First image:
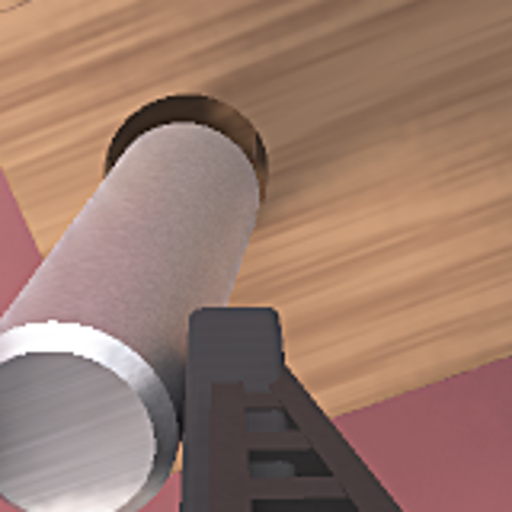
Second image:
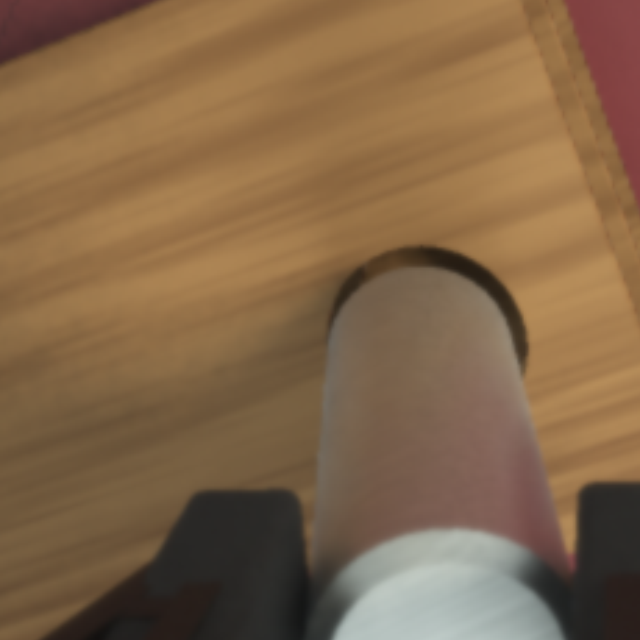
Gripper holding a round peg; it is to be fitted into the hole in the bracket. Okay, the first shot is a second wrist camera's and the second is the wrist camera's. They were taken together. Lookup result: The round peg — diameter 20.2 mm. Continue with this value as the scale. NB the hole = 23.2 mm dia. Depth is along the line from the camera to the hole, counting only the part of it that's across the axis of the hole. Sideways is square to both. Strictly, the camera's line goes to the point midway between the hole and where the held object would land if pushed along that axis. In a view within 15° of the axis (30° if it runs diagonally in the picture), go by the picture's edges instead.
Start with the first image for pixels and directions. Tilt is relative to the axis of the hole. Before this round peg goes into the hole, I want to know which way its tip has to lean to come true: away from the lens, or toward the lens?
Toward the lens
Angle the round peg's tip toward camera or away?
toward
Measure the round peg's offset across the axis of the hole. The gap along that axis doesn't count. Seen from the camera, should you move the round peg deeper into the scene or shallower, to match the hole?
Shallower
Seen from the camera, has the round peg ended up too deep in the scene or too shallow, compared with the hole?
Too deep
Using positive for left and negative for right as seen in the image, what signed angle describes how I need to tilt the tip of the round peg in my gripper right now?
11°
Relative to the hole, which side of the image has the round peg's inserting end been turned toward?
Right
